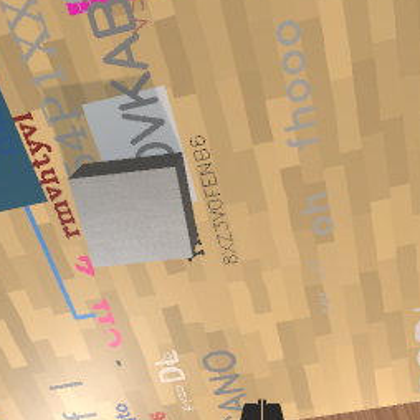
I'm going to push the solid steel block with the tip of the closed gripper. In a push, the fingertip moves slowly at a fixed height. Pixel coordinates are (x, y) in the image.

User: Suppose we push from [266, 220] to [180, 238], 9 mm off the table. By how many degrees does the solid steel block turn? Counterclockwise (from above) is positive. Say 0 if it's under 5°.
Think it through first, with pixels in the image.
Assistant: In the image, it goes mostly left.
The center of mass is at [137, 210].
The push's line passes below the center of mass.
Pushing left, below the center of mass, turns it clockwise.
Answer: -15
